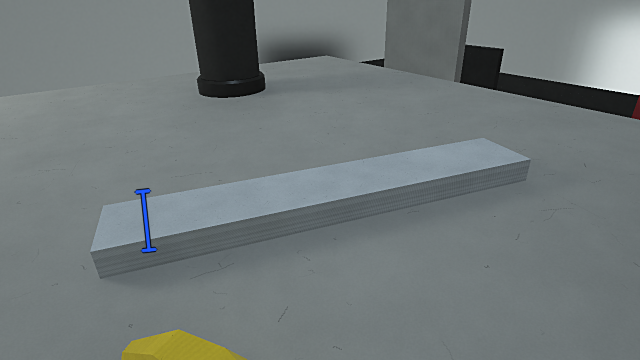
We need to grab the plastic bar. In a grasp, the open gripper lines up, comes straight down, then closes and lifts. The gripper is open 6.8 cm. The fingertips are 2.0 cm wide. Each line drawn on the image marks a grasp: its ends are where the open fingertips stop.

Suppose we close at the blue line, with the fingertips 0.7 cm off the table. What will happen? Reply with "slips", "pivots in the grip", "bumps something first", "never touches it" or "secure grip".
bumps something first

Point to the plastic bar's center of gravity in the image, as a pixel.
[336, 191]
